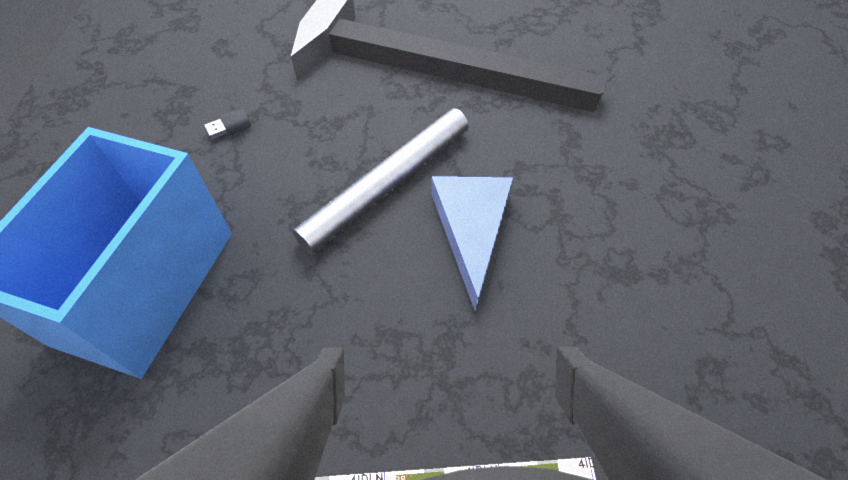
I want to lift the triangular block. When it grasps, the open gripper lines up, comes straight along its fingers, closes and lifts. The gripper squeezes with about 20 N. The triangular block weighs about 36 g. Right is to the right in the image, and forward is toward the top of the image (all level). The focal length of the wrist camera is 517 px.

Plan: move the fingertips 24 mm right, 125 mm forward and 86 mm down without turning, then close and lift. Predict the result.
The fingers miss it, and close on air.

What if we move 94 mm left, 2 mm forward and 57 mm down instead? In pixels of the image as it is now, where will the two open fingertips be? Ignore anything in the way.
(135, 411) and (299, 410)
